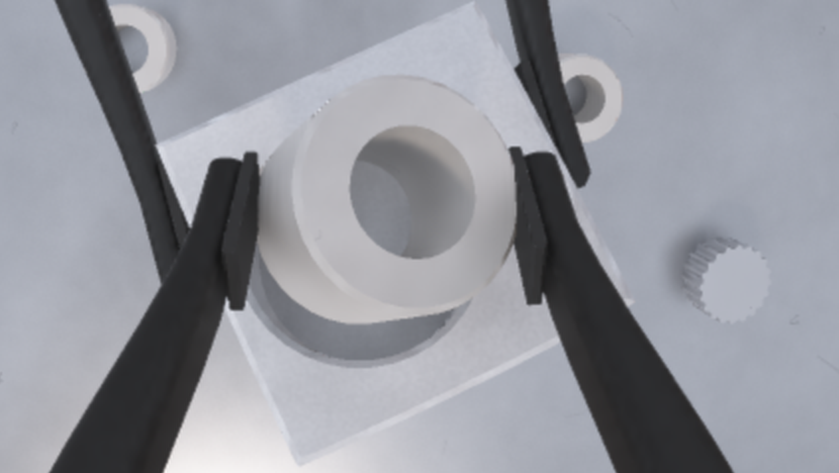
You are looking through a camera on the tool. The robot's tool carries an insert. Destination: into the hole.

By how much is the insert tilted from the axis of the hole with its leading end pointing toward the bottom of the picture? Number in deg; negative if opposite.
0

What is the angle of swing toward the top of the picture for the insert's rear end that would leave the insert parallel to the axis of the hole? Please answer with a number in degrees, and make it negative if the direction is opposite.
0

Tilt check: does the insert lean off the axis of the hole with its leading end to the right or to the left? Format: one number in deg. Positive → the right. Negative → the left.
-21

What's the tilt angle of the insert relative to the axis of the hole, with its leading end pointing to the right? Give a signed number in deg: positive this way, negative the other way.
-21

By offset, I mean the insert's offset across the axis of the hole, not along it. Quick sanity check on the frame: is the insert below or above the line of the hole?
Above

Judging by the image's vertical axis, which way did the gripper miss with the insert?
Up

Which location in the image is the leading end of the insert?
(357, 217)

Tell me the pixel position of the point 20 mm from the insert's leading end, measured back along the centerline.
(409, 193)

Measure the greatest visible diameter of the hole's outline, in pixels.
238 px

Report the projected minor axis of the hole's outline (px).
233 px

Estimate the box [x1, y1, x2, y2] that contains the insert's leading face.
[253, 114, 454, 323]

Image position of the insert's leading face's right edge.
(454, 222)

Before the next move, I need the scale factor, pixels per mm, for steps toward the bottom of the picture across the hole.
6.4

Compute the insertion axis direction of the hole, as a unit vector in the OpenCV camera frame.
[0.02, 0.31, 0.95]

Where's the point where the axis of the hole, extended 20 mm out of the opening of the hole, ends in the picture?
(354, 220)

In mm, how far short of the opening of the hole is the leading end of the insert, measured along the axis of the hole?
Hard to tell when looking along the axis: roughly 3 to 19 mm. A look from the side would help.

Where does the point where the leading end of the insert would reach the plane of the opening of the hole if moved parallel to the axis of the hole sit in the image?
(359, 224)

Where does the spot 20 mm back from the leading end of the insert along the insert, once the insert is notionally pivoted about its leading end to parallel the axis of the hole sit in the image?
(352, 192)

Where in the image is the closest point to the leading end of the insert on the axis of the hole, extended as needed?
(357, 234)

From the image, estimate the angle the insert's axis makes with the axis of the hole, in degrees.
21°
